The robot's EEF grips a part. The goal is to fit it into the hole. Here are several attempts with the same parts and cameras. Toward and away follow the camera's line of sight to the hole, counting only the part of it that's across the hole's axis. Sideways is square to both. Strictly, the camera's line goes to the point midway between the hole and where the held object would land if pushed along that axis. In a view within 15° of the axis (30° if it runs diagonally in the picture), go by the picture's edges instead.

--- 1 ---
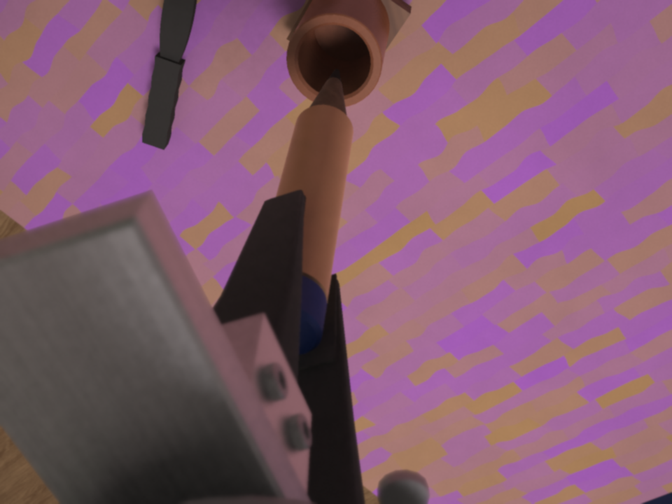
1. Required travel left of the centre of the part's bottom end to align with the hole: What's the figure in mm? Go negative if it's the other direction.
1.8

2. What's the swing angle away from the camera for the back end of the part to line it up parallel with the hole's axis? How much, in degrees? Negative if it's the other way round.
-7

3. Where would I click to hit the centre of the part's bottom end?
x=336, y=71

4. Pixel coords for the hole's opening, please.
x=333, y=62

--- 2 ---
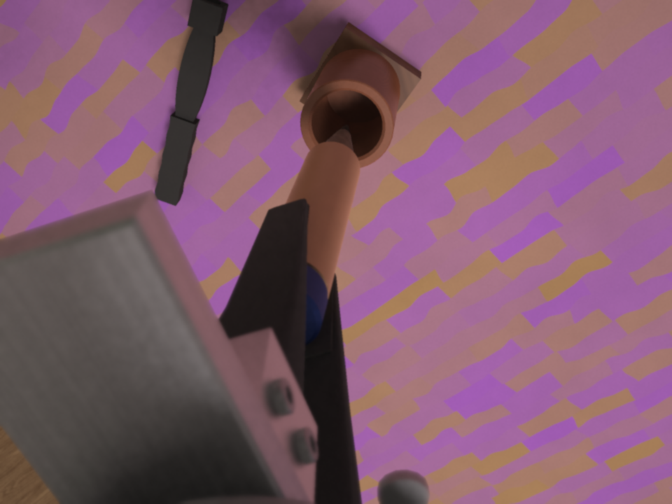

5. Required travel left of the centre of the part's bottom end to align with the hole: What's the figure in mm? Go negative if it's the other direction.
0.0

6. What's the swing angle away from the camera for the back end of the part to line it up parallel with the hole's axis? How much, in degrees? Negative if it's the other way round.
0

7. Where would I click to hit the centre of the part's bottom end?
x=346, y=127

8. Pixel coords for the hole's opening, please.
x=346, y=126

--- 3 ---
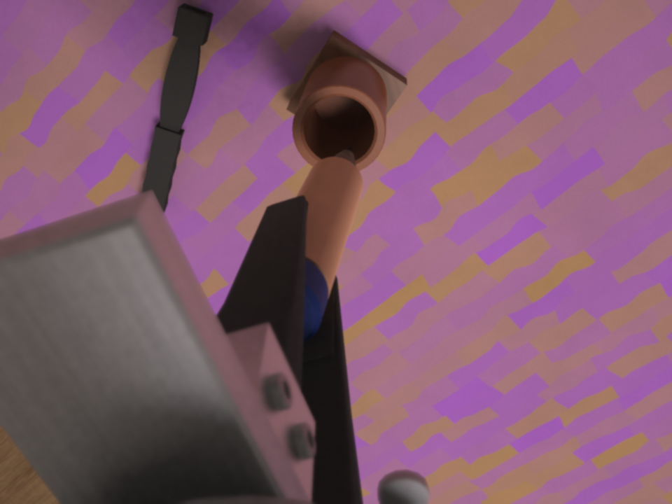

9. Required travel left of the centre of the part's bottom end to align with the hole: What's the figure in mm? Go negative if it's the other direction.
4.7

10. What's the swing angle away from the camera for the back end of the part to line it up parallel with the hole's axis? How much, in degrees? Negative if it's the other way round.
3

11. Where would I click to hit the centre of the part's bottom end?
x=349, y=149

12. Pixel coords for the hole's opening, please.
x=338, y=131

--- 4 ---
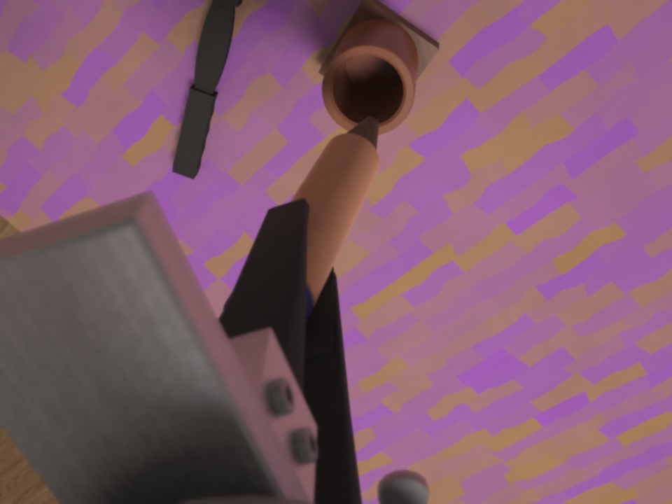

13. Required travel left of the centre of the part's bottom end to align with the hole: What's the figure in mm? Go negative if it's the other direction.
4.9

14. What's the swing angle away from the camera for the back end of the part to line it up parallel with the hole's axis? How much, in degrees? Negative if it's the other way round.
-6

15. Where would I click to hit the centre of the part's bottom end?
x=377, y=113

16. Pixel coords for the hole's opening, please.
x=367, y=92

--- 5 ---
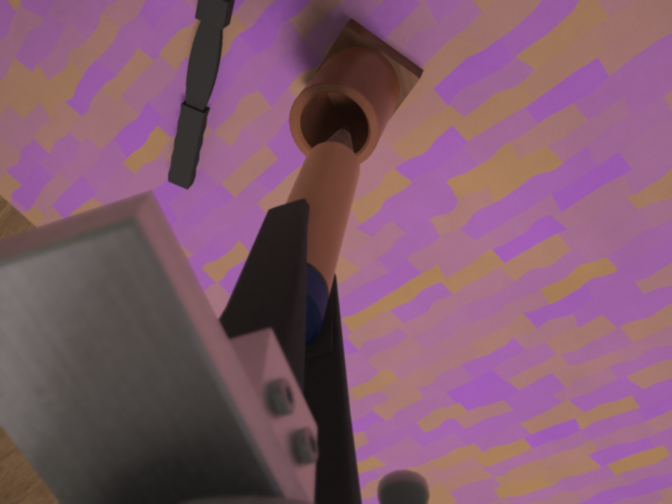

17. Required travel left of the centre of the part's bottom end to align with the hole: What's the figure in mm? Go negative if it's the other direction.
3.6

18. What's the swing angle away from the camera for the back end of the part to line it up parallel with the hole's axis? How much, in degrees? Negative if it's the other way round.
6

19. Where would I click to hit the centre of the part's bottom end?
x=346, y=127

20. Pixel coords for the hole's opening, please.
x=333, y=127

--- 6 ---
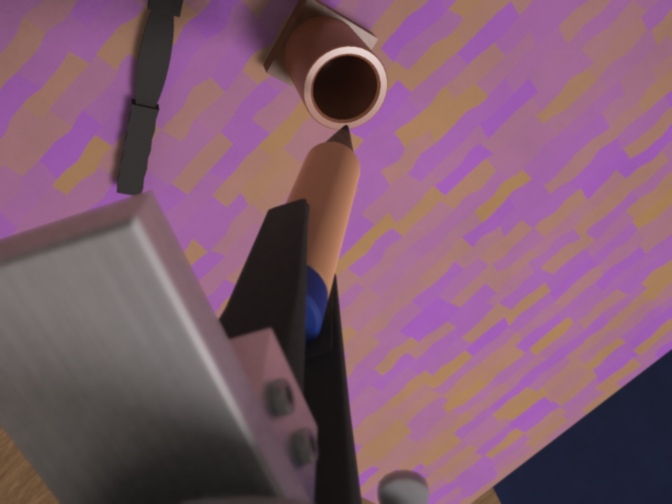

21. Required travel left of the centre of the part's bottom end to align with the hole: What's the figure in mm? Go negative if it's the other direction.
-5.9

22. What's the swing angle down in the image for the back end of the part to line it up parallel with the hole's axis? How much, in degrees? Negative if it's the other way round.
3

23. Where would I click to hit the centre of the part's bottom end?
x=346, y=127

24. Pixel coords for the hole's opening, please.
x=346, y=89

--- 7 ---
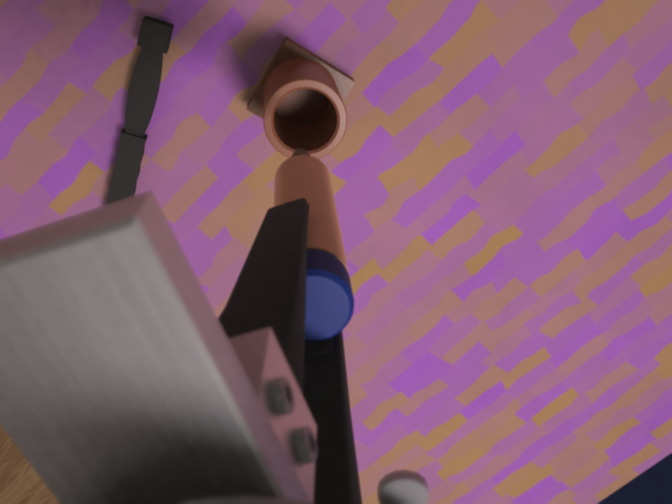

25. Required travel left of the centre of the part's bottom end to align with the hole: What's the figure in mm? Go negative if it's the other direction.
-3.6

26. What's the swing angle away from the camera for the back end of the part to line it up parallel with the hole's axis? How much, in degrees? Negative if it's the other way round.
1

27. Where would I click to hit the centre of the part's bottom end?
x=299, y=148

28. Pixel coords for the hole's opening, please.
x=305, y=121

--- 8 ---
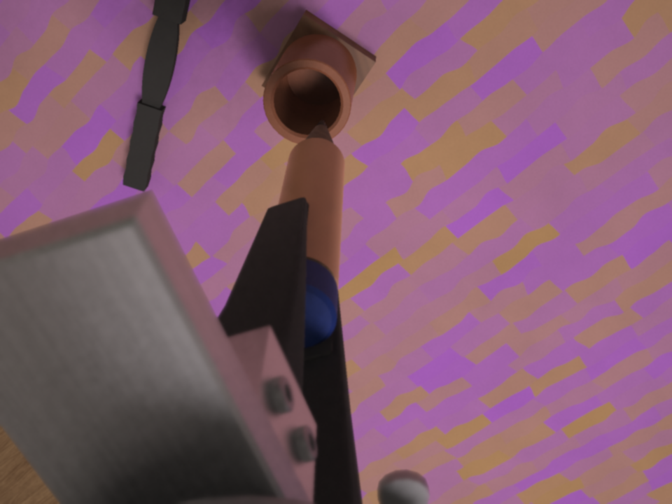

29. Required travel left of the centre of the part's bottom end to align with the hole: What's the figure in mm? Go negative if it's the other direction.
7.0

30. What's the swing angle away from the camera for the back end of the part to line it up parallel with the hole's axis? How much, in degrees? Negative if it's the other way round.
-1

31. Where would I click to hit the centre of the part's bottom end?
x=322, y=122

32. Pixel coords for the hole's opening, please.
x=306, y=103
